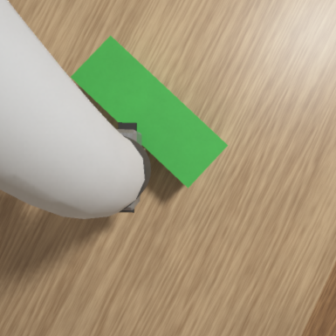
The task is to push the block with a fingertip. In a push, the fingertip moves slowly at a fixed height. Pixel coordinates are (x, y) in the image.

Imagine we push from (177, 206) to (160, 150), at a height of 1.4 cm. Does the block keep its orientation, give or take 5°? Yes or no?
No
